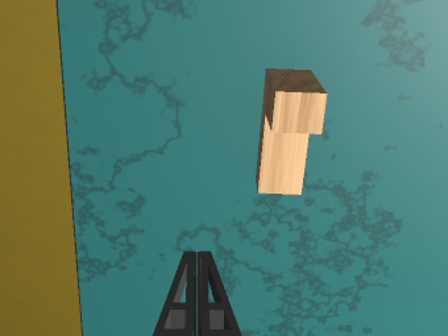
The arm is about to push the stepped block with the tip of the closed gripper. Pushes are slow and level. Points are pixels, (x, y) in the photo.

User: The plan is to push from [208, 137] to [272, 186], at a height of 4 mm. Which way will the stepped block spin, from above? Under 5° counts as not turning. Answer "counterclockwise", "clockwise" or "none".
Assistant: counterclockwise
